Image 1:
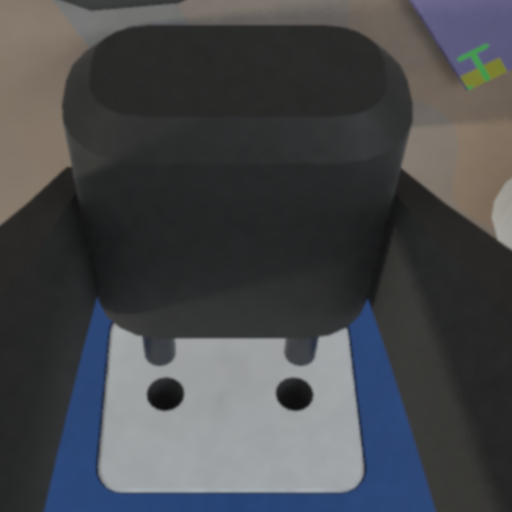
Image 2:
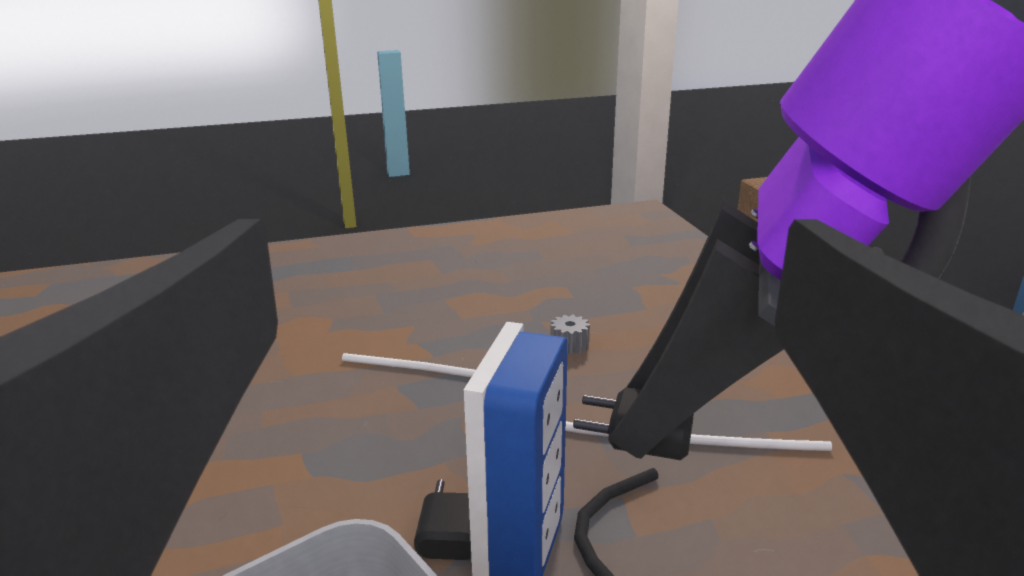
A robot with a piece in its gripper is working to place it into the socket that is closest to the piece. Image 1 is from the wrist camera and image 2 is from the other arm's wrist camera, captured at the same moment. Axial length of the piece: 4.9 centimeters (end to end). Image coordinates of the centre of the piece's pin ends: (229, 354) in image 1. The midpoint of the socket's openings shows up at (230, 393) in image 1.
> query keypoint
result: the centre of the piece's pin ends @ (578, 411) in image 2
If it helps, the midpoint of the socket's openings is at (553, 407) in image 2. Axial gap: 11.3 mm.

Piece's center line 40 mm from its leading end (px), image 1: (235, 143)
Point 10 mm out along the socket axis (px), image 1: (231, 359)
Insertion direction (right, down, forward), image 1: [0.00, 0.62, 0.79]
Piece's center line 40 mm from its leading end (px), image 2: (669, 425)
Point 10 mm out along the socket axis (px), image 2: (575, 410)
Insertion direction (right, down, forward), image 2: [-0.96, -0.12, 0.26]
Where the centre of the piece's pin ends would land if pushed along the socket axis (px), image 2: (553, 407)
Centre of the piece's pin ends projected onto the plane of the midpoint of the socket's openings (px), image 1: (228, 393)

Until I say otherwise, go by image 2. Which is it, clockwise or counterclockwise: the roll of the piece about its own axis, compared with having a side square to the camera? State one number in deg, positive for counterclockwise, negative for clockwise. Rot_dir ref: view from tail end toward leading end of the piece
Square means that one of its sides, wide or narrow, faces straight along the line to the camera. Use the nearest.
35.3

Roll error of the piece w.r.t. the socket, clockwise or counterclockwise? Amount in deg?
0.0 deg
